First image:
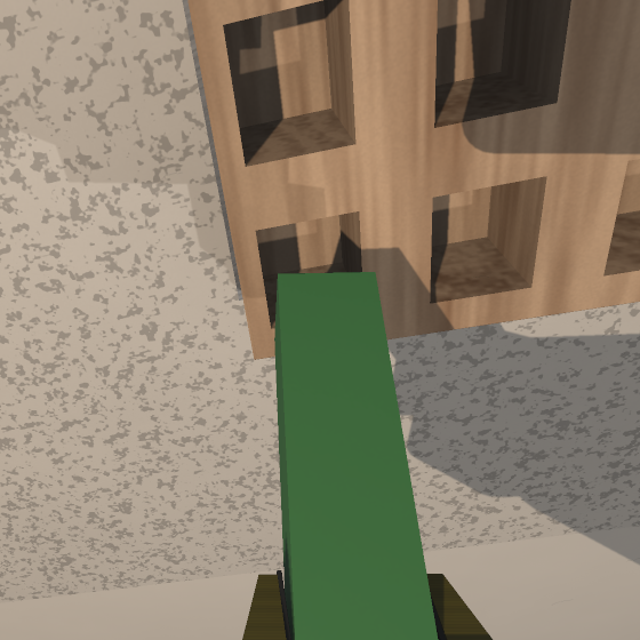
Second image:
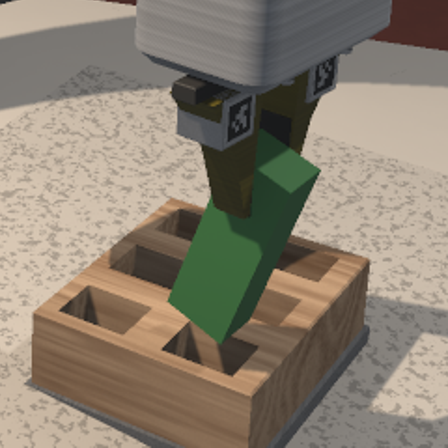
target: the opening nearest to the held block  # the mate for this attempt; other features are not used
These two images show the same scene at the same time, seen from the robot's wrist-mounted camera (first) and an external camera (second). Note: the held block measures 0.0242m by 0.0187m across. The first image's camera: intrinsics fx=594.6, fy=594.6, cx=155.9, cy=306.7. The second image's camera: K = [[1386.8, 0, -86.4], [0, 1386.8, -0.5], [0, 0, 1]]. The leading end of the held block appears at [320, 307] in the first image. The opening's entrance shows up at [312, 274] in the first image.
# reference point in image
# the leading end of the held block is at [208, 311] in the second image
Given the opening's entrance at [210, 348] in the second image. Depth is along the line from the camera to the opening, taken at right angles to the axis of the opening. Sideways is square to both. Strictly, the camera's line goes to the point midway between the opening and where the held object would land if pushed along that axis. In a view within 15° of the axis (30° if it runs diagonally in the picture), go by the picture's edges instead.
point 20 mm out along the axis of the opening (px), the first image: [328, 323]
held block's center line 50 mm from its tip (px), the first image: [344, 553]
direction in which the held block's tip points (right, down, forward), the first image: [0.08, -0.81, 0.58]
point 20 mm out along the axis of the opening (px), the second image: [213, 300]
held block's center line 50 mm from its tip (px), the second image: [251, 214]
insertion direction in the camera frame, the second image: [0.02, 0.94, 0.34]
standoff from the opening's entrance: 16 mm
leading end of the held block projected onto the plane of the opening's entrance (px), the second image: [206, 347]
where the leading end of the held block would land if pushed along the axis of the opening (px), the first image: [308, 270]

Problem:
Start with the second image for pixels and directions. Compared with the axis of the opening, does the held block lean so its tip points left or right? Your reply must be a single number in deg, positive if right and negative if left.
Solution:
-14.2

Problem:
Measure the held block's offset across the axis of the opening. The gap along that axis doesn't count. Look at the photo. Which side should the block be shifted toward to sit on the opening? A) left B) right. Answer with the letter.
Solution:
B

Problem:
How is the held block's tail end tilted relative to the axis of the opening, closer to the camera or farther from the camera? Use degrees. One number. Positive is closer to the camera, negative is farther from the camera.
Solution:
14.3

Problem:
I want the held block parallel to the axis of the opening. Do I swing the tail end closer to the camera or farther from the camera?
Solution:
farther

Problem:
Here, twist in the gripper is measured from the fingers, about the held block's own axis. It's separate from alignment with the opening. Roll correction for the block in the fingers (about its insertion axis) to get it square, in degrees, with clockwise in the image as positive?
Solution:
2.8°

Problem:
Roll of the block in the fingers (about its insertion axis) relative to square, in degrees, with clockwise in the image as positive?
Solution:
-2.8°

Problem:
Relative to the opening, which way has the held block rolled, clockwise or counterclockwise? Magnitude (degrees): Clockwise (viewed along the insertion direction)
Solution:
clockwise, 6.9 degrees

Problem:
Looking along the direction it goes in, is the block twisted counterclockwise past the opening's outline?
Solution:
No.
